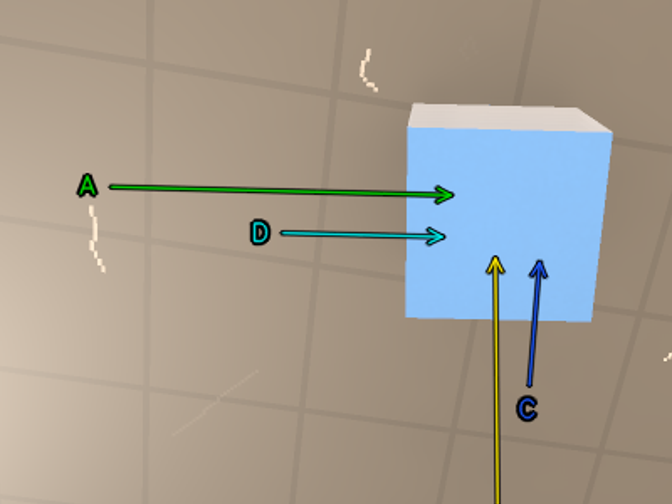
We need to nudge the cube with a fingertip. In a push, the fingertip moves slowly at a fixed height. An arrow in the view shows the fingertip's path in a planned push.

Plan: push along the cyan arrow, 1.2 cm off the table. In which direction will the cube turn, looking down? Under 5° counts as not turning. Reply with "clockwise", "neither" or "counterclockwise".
counterclockwise

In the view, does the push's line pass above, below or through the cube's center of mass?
Below it

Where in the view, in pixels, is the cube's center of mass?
[496, 205]

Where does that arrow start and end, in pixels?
From [282, 233] to [442, 236]
